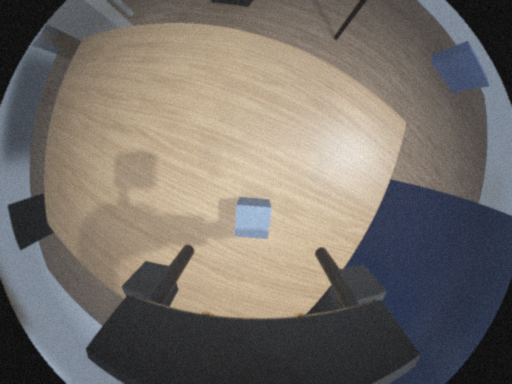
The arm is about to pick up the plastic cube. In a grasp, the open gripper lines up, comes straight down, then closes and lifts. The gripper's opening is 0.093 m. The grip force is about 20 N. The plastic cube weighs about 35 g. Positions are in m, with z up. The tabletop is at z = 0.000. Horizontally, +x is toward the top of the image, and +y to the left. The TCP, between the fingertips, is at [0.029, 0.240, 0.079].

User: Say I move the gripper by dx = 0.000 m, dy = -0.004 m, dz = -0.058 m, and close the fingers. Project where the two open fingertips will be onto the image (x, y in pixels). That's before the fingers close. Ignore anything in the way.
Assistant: [216, 222] and [301, 223]

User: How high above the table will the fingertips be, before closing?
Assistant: 0.021 m

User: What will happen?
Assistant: It's held firmly, and lifts cleanly.
